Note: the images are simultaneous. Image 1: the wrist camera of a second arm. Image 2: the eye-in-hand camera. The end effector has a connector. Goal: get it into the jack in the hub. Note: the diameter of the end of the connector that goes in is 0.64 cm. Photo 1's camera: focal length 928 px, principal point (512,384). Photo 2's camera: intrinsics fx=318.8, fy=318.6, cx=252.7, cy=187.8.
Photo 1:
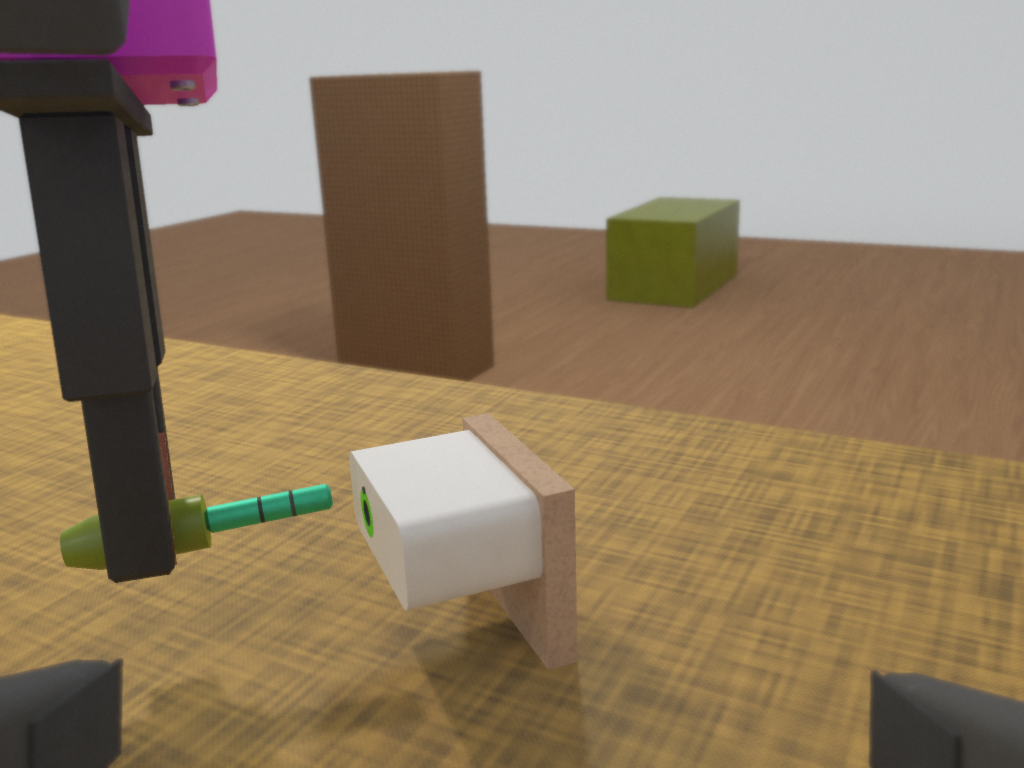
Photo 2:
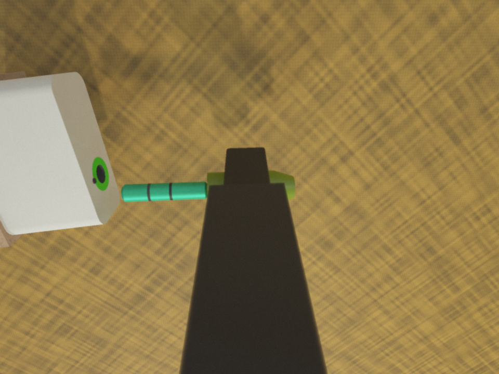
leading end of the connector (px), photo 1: (331,495)
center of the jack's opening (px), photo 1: (366,513)
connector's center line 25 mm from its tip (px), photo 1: (227,516)
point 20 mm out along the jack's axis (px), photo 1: (284,530)
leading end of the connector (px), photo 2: (122,193)
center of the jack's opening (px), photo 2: (100,173)
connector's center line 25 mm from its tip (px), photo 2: (194,190)
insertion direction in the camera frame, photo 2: [-0.99, 0.12, 0.00]
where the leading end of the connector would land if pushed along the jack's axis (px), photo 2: (103,195)
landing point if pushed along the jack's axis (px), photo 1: (358,490)

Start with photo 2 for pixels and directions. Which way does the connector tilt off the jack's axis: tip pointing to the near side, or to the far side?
near side

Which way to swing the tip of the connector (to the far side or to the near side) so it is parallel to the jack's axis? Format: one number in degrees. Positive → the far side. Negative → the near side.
+5

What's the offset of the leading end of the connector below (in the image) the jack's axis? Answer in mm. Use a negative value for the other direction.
+8

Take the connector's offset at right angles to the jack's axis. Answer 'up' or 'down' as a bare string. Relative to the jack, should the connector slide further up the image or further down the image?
up
